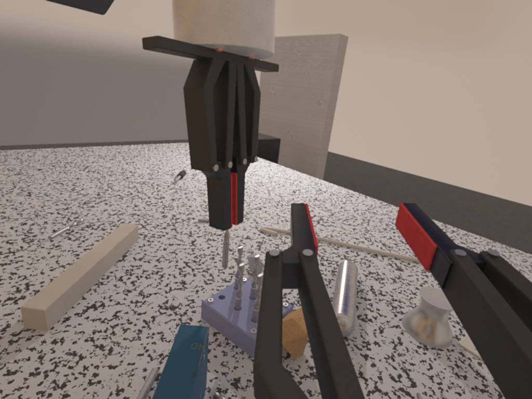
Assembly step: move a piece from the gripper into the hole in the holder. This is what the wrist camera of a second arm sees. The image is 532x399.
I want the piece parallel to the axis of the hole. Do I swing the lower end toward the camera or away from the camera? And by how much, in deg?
0°
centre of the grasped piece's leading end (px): (224,266)
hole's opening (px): (221,297)
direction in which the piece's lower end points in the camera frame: [-0.11, 0.93, 0.35]
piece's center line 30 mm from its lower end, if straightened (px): (226,235)
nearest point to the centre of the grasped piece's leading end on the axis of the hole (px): (223,266)
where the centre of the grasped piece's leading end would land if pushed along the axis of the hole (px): (222,297)
